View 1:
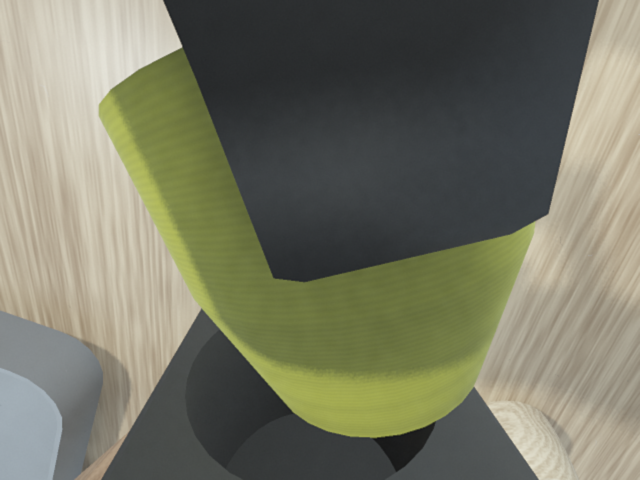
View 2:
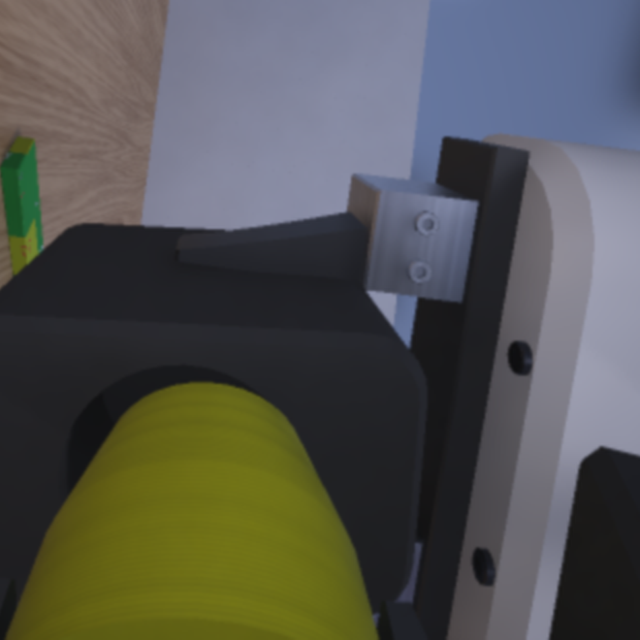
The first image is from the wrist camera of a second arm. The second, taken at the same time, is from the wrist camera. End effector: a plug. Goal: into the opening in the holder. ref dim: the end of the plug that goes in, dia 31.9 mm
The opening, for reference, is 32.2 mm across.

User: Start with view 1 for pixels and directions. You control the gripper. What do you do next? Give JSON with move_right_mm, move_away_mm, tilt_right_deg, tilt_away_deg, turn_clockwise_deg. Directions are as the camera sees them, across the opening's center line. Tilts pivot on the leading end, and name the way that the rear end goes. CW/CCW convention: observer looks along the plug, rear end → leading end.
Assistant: {"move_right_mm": -6.9, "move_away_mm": 2.0, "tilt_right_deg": 14, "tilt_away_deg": 2, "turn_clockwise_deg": 0}
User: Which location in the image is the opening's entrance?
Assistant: (313, 360)
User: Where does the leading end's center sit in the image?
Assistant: (368, 340)
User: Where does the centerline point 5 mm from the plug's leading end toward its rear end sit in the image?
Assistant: (361, 305)
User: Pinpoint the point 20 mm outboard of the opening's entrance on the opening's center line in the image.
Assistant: (316, 218)
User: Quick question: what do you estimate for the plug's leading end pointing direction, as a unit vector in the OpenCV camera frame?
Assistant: [0.23, 0.92, 0.32]
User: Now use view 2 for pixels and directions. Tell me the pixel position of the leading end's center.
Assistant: (204, 462)
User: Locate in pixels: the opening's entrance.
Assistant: (179, 481)
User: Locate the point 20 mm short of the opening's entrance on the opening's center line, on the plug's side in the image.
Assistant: (166, 612)
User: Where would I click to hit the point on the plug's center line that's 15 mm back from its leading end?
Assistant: (197, 588)
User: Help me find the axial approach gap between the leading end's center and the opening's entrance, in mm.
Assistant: 6 mm
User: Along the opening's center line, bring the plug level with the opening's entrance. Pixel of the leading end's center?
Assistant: (205, 435)
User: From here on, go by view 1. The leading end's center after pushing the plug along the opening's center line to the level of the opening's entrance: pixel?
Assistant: (365, 376)
